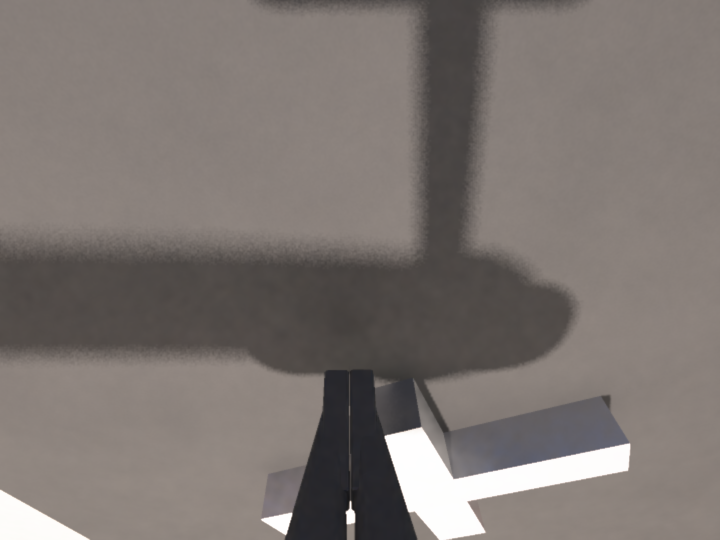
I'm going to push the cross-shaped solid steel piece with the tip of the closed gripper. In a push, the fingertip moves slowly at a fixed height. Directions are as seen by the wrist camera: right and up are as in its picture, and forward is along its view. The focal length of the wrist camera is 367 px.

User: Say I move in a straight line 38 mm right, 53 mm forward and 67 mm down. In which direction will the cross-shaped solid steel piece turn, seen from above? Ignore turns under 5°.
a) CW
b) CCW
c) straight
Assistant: c

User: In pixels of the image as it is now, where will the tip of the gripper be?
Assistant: [430, 486]

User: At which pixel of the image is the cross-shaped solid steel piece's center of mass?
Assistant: [428, 472]

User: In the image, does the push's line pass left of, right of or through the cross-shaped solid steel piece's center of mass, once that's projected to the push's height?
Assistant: Through it

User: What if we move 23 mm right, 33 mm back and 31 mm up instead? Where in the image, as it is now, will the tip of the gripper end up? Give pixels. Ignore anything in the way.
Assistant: [437, 297]
